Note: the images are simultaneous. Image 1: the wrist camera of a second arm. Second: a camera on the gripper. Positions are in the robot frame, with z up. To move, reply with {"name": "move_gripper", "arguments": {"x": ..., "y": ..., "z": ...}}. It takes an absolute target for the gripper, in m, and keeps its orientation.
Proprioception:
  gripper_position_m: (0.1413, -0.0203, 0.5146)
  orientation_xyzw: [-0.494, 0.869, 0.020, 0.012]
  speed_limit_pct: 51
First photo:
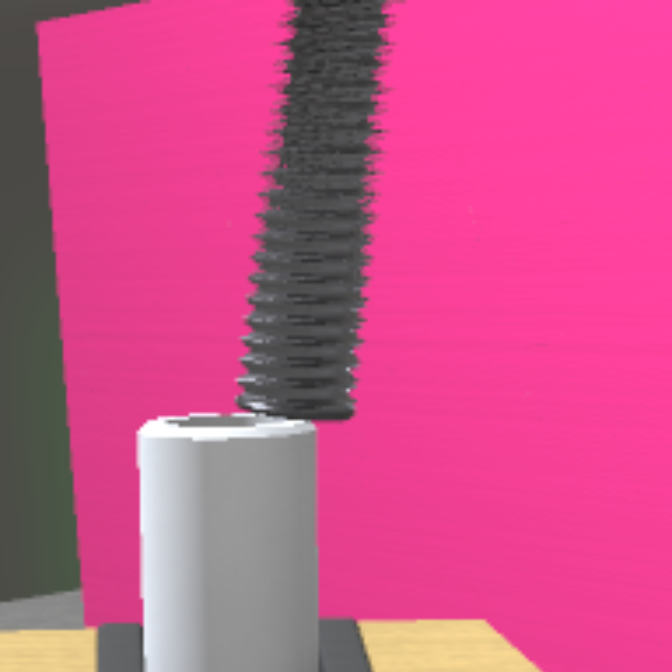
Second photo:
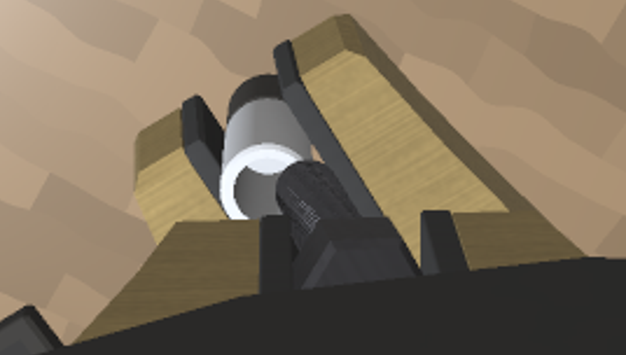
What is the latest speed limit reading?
51%
